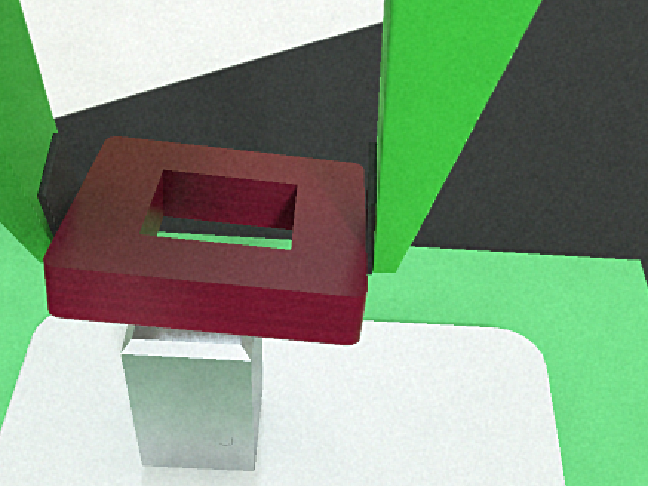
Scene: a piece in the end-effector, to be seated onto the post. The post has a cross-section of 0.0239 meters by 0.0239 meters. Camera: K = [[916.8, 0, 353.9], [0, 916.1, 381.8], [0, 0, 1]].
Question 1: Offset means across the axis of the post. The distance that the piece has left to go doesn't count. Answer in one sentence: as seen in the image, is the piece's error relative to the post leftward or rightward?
Its error is rightward.

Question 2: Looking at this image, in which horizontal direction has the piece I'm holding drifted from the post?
To the right.

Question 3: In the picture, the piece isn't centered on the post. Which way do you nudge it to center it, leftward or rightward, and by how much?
Leftward, 5.8 mm

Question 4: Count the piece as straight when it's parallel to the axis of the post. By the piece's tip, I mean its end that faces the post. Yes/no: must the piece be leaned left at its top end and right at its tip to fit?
yes

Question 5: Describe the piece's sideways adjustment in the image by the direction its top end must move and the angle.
Left, 5°

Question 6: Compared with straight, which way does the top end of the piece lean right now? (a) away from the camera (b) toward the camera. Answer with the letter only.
a

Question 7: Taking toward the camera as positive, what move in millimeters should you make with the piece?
-1.2 mm
